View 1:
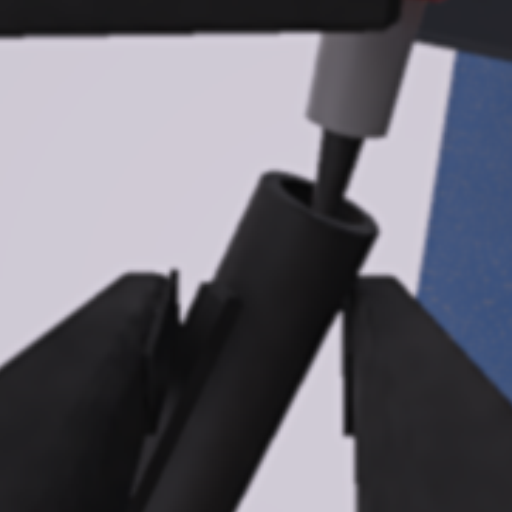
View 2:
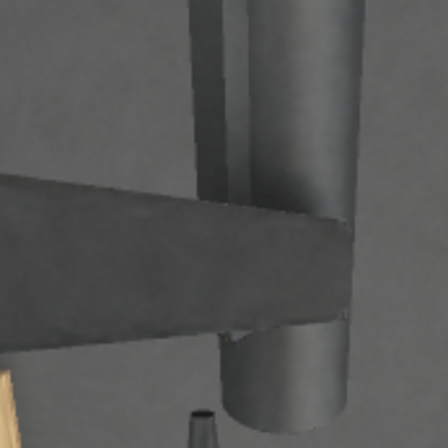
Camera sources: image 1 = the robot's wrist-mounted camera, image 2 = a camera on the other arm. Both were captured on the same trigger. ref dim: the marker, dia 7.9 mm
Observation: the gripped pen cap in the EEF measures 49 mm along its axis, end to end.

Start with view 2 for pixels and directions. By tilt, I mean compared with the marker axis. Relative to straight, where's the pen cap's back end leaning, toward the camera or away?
It's leaning toward the camera.
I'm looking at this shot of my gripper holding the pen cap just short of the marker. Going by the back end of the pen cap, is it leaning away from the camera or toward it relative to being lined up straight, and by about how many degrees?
Toward the camera, 12°
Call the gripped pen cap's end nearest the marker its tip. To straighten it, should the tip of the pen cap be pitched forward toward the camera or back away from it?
The tip should be pitched forward toward the camera.
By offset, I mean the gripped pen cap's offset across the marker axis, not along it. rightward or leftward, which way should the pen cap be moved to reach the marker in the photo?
leftward
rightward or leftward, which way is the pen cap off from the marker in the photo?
rightward
